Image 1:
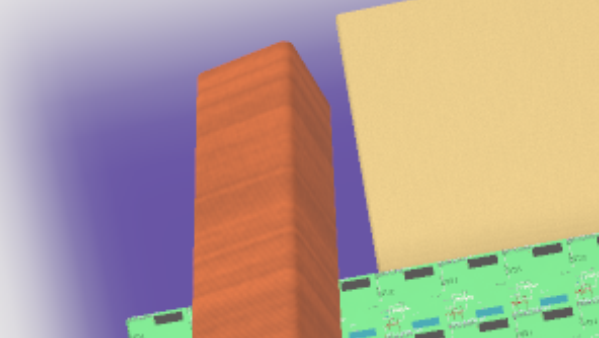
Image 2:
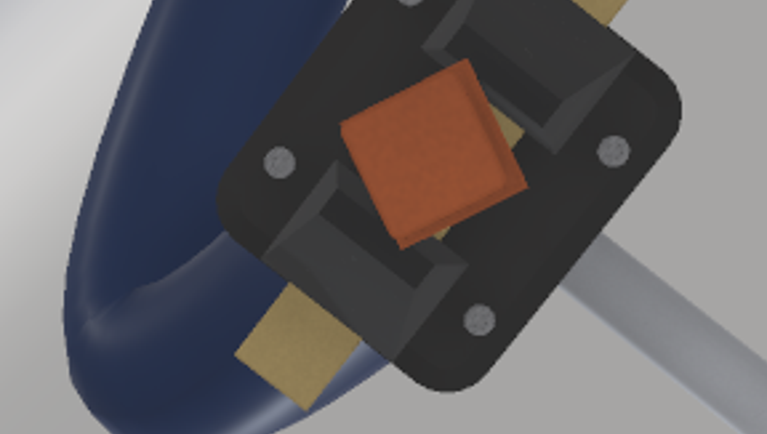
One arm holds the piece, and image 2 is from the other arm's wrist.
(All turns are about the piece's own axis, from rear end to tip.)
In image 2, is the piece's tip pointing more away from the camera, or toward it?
toward
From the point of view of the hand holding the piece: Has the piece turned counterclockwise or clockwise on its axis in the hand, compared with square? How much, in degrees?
counterclockwise, 26°
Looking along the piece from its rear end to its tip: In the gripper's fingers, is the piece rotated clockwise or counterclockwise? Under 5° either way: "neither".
counterclockwise
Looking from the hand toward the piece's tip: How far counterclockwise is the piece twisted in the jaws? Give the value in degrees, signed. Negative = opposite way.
26
